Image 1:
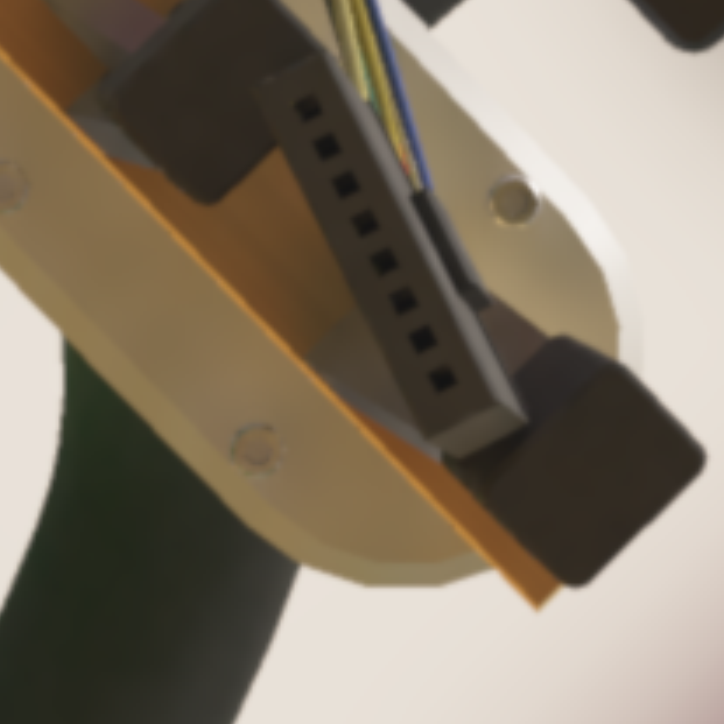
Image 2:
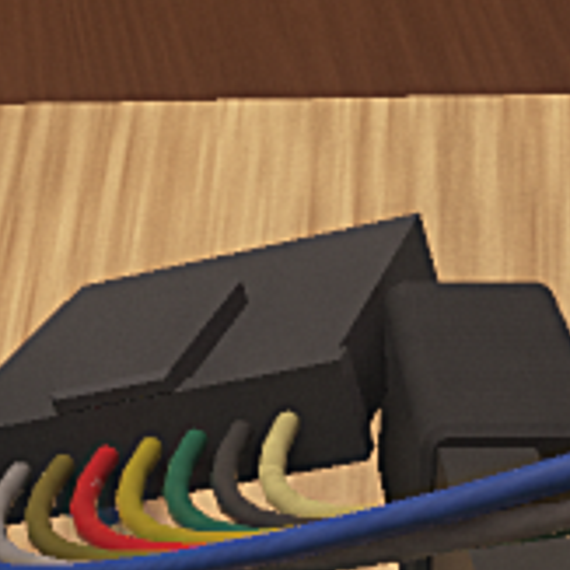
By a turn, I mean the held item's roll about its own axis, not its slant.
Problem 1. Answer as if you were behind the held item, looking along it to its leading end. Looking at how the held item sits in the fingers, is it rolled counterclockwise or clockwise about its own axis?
Counterclockwise
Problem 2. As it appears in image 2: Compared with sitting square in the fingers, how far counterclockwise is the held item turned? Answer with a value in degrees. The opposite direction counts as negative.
17
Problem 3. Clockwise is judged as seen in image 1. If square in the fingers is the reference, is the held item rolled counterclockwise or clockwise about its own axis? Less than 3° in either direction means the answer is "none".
Clockwise
